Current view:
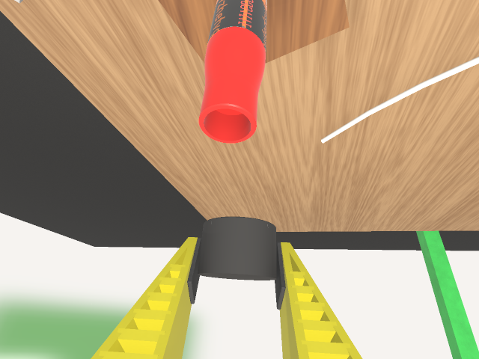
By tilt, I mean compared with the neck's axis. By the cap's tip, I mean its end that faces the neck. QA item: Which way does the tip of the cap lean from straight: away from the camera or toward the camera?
The tip leans 4° toward the camera.
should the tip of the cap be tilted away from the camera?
yes
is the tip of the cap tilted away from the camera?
no
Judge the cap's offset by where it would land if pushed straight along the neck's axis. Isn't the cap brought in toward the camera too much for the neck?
No
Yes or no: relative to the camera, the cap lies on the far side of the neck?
Yes
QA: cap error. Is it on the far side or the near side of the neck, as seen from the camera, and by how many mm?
Far side, 15 mm
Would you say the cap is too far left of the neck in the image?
No
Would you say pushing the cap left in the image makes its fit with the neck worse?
No
